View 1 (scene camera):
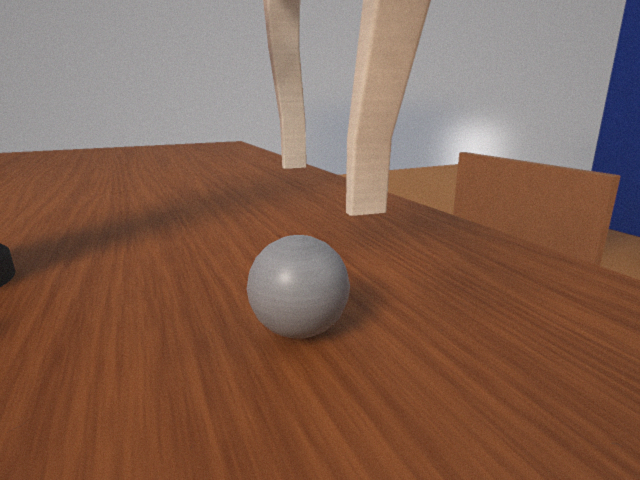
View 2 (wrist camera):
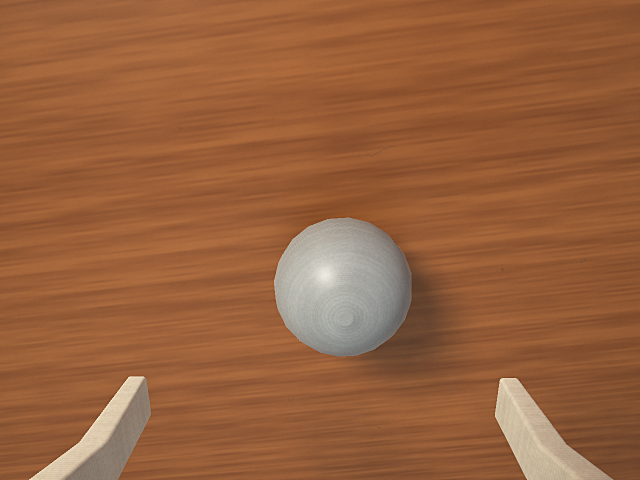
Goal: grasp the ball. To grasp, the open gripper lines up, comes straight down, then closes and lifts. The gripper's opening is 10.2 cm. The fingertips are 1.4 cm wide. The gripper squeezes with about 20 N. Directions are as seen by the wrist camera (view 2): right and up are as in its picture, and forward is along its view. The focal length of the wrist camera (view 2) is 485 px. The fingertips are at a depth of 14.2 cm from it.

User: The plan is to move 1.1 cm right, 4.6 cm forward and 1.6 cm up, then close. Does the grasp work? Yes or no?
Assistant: Yes
